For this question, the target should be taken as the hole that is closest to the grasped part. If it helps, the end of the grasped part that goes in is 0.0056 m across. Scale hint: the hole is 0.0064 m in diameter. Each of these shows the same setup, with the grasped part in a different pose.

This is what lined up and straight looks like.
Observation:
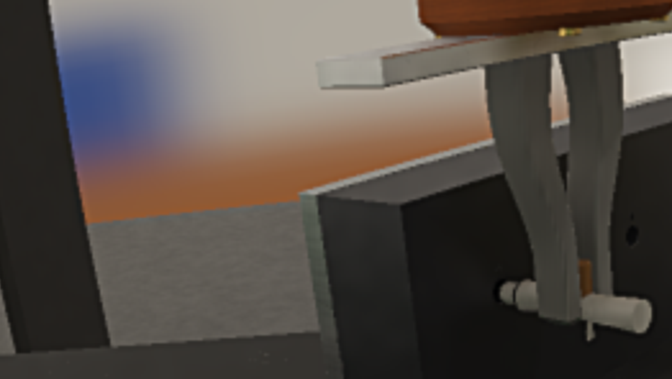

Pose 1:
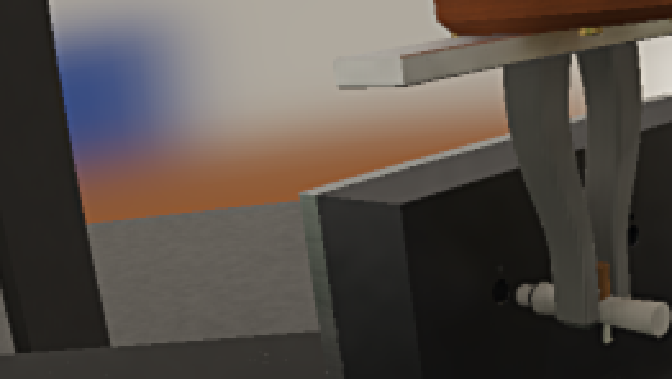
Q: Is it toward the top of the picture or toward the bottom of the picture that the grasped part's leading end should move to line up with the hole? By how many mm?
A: 0 mm
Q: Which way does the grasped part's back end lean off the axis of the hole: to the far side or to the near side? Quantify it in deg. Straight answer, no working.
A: 0 deg
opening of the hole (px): [501, 291]
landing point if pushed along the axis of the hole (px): [501, 290]
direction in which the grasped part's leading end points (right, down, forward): [-0.73, -0.14, 0.67]

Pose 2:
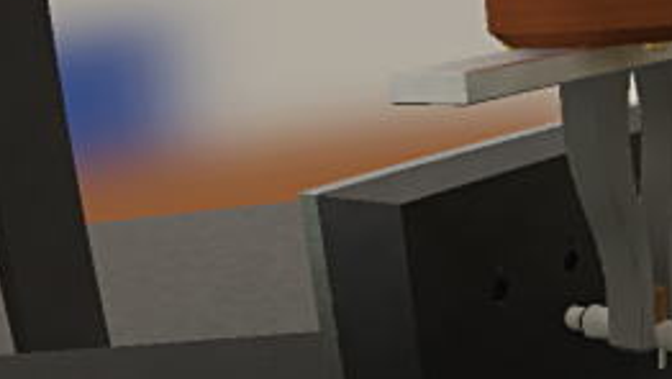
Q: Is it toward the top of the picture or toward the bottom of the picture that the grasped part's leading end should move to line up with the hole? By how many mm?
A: 3 mm up
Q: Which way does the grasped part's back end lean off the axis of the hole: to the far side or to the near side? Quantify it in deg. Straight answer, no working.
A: 0 deg
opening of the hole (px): [501, 291]
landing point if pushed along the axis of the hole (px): [500, 303]
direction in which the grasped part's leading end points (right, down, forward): [-0.73, -0.14, 0.67]

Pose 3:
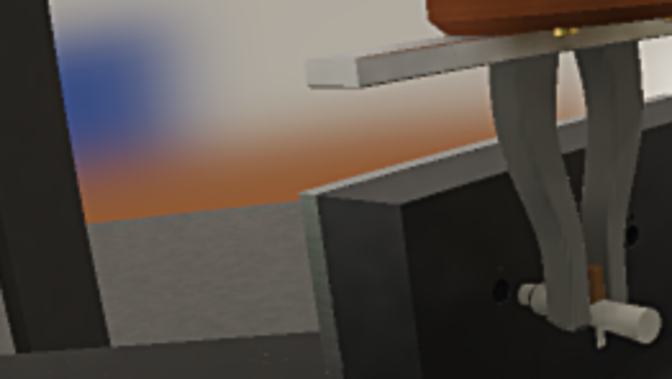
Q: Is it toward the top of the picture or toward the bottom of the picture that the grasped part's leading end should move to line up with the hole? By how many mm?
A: 0 mm
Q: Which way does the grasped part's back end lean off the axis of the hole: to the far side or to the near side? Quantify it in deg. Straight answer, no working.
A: 7 deg to the near side
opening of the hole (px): [501, 291]
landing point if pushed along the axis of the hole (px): [501, 289]
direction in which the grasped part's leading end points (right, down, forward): [-0.62, -0.18, 0.76]

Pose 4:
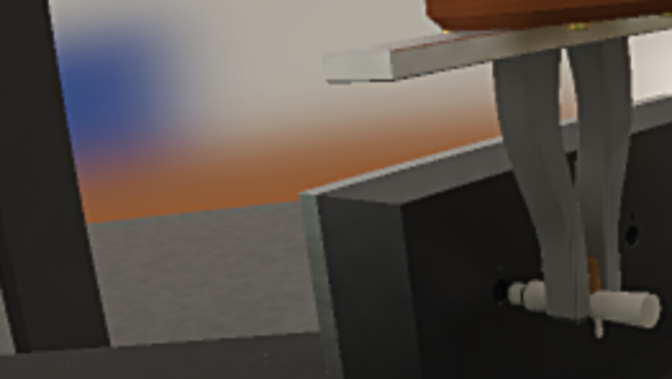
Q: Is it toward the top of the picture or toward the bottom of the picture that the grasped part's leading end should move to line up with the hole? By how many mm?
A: 0 mm
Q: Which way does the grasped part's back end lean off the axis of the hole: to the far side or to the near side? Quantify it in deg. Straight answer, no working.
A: 2 deg to the near side
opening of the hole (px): [501, 291]
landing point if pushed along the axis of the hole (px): [500, 290]
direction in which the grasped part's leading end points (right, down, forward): [-0.71, -0.10, 0.69]

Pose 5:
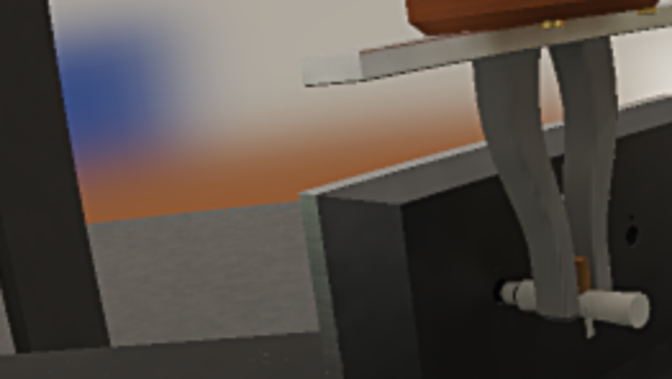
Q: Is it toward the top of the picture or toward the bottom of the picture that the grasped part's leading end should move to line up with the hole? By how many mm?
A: 0 mm
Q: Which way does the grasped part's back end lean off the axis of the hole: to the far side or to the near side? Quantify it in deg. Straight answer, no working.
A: 3 deg to the near side
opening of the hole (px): [501, 291]
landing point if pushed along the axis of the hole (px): [501, 291]
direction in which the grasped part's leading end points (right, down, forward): [-0.70, -0.11, 0.71]

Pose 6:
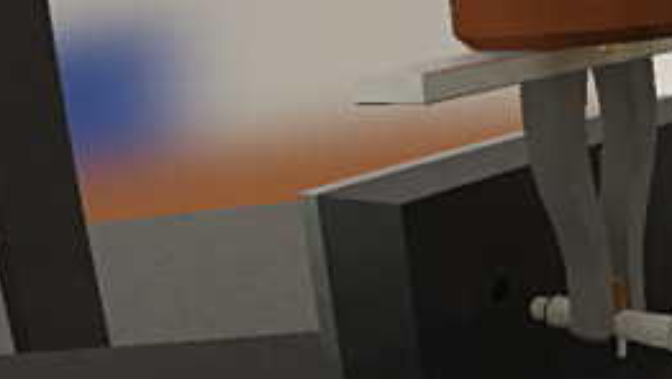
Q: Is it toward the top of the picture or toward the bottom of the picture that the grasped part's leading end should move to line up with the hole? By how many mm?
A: 3 mm up
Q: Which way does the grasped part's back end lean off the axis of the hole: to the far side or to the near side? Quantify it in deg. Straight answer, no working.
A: 0 deg
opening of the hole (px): [501, 291]
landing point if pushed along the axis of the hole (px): [508, 302]
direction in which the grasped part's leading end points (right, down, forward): [-0.73, -0.14, 0.67]
